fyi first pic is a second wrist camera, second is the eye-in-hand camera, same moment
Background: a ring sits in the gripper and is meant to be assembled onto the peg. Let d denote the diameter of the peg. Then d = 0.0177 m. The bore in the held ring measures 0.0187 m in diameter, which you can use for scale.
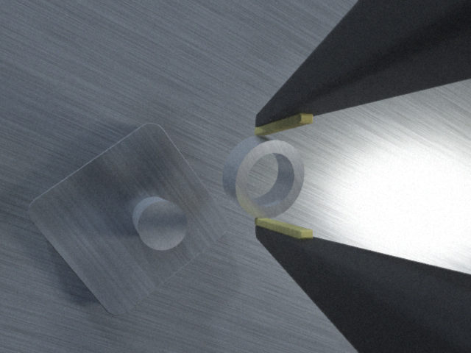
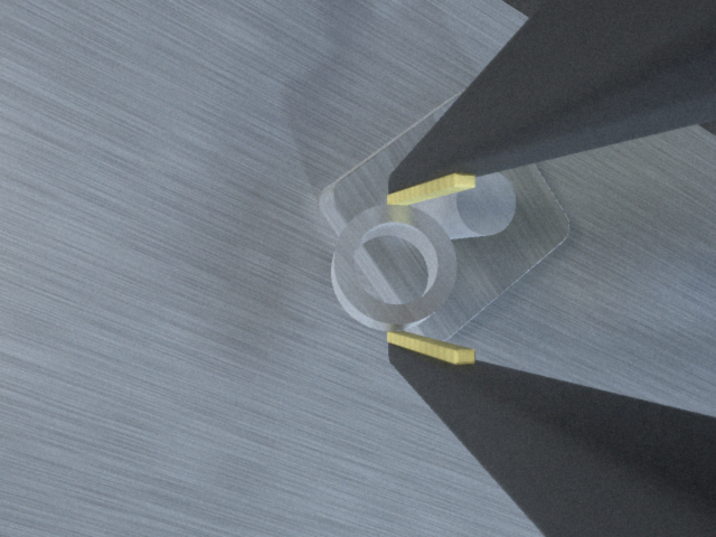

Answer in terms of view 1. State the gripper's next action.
Swing the ring's tail end 10.9° left and 14.3° up in the image, pivoting on its leading end. Move the ring 31.6 mm left and 18.8 mm down in the image. Then slide it straight on.
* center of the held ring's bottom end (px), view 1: (256, 173)
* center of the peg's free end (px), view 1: (163, 225)
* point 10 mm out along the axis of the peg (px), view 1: (166, 229)
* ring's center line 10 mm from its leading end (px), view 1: (271, 180)
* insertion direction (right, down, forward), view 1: [-0.30, 0.00, 0.95]
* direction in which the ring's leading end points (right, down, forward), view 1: [-0.46, -0.25, 0.85]
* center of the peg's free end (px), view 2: (486, 202)
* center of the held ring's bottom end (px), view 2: (389, 273)
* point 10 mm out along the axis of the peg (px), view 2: (506, 198)
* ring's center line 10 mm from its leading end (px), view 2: (395, 262)
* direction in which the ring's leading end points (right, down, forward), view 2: [-0.10, 0.25, 0.96]
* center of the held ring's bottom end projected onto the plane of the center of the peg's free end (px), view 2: (374, 273)
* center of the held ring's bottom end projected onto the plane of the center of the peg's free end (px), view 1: (246, 173)
